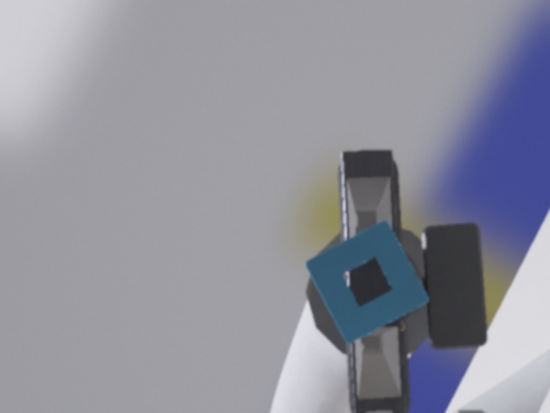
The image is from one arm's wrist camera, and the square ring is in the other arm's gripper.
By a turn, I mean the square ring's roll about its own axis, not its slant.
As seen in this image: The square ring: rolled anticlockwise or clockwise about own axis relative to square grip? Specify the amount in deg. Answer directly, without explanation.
anticlockwise, 25°
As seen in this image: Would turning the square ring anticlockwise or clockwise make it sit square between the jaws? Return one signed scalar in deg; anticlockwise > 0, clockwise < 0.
-25
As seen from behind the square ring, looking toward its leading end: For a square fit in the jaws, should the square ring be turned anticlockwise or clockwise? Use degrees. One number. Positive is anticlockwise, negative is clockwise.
25
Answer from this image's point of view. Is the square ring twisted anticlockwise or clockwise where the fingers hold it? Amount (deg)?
anticlockwise, 25°
